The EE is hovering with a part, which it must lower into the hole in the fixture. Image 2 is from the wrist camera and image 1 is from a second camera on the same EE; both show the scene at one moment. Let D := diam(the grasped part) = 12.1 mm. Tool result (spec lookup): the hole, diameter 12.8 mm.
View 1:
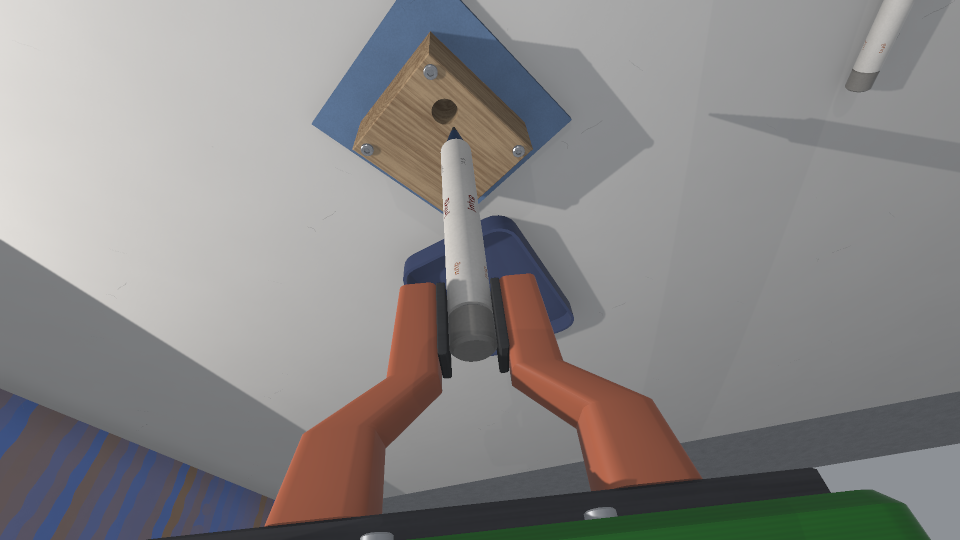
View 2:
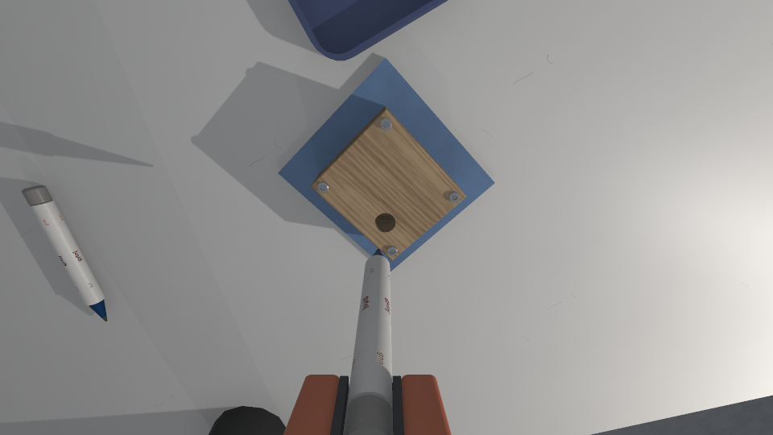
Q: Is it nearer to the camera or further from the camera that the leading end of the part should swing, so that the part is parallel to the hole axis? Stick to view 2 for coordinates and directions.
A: nearer
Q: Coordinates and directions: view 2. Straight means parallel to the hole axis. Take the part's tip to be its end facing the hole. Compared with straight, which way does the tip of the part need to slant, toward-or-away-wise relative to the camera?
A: Toward the camera
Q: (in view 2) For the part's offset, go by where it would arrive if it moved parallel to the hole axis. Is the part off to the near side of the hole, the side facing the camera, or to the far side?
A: far
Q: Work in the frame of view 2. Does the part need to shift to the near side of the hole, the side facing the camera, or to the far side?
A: near
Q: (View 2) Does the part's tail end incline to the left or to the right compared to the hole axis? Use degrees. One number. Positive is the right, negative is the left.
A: -1
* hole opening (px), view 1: [444, 111]
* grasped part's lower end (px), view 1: [453, 128]
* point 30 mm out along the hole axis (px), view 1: [445, 142]
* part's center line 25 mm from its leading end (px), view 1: [456, 160]
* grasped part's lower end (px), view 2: [378, 249]
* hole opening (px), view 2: [385, 222]
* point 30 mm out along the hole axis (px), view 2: [386, 244]
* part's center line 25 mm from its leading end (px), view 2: [377, 271]
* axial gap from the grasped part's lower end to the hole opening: 26.8 mm
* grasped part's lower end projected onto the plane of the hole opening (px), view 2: [378, 229]
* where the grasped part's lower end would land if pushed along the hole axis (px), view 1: [452, 101]
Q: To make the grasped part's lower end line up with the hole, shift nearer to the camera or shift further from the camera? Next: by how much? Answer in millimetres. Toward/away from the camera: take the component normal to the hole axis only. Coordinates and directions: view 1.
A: 4.9 mm further
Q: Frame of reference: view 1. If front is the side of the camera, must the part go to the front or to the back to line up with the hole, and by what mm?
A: To the back, 4.9 mm.
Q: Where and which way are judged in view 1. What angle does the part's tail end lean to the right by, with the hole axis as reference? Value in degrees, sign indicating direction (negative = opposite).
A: +2
